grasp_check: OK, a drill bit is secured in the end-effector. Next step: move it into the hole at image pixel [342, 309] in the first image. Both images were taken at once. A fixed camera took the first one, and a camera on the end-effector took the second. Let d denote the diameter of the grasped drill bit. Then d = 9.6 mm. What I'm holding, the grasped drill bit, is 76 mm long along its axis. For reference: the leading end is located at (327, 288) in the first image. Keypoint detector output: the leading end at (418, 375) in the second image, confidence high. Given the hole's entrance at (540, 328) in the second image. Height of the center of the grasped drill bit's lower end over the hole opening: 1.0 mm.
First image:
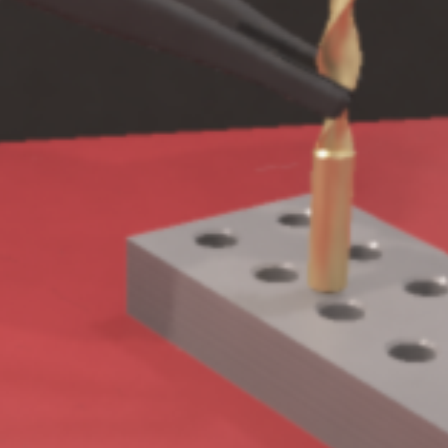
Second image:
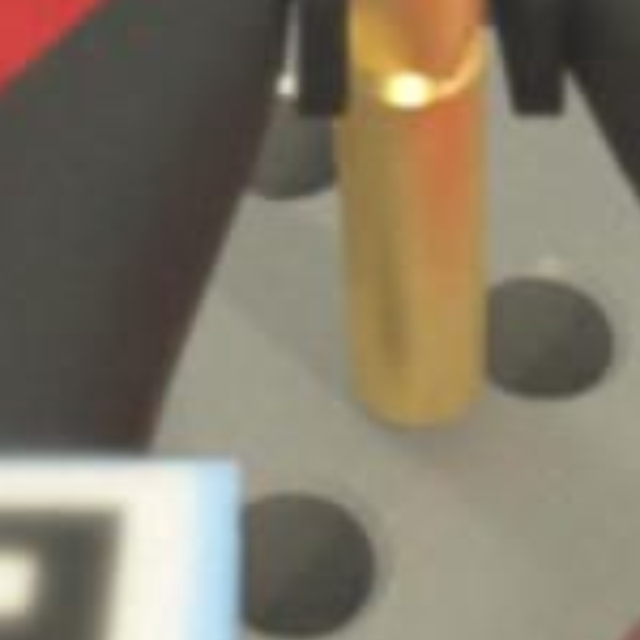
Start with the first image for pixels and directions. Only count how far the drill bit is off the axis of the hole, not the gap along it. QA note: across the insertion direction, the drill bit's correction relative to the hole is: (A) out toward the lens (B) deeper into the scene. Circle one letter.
A
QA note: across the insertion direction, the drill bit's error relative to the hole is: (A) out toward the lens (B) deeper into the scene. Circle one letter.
B
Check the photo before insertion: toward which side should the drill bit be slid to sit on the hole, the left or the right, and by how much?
The right, 3.7 mm
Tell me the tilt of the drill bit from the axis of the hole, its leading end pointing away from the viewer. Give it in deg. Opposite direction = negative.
-5
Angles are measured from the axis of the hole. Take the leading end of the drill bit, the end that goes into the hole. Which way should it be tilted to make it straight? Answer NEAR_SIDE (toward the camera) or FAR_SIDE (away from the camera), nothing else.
FAR_SIDE
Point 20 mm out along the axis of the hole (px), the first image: (345, 229)
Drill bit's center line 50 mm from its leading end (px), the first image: (337, 80)
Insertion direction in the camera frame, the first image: [-0.03, 0.90, 0.44]
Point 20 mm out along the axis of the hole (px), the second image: (569, 139)
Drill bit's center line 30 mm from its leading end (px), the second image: (408, 79)
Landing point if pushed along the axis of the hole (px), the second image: (417, 384)
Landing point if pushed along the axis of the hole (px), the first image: (326, 292)
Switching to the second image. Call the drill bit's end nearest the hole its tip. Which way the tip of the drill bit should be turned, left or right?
It should be turned to the left.
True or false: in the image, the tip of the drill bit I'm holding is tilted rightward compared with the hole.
True
